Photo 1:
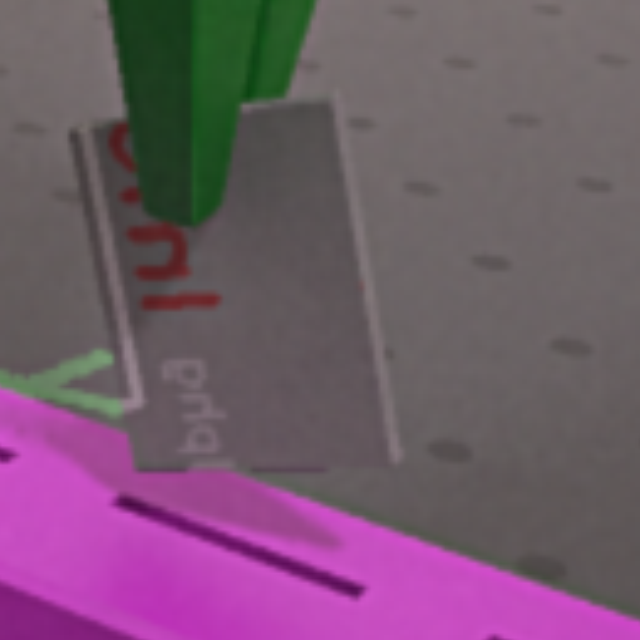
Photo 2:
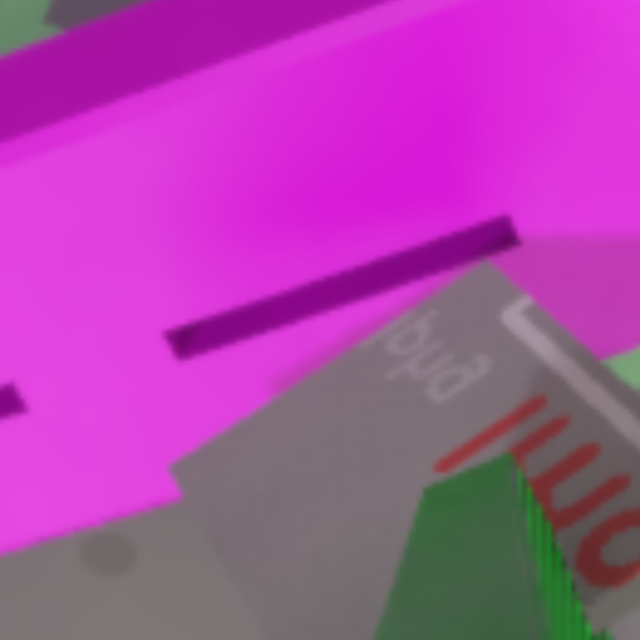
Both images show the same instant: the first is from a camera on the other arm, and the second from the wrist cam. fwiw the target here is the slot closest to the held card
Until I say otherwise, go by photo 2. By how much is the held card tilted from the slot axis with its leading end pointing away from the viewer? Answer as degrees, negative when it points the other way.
6

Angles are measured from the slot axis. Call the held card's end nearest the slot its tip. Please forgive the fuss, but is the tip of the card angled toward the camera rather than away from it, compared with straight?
No

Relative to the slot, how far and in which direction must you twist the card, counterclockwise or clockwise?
Twist it 5° clockwise.

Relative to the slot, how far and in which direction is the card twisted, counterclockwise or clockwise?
It's twisted 5° counterclockwise.

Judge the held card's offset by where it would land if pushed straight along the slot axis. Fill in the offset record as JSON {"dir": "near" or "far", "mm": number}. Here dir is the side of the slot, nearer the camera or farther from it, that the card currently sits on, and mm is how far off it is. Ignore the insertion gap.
{"dir": "far", "mm": 1.3}

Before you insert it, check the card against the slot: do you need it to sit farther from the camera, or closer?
Closer
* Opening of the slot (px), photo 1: (235, 544)
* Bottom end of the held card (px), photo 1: (264, 466)
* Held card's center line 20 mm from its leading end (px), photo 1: (224, 247)
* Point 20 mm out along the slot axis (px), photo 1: (267, 342)
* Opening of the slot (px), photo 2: (340, 290)
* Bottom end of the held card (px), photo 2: (333, 373)
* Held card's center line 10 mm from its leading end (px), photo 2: (392, 445)
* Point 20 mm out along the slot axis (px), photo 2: (350, 471)
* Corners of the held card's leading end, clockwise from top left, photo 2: (164, 465), (485, 258), (498, 282), (180, 488)
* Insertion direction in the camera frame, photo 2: [-0.03, -0.40, 0.92]
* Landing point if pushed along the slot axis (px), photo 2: (330, 307)
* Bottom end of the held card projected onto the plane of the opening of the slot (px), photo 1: (251, 544)

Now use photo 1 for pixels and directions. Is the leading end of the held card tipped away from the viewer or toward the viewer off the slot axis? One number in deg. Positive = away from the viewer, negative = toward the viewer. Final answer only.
-9

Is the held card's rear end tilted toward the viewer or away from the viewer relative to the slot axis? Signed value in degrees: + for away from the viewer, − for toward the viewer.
9

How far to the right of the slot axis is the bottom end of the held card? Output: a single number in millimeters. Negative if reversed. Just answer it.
1.4

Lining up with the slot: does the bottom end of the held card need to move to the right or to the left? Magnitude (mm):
Left, 1.4 mm
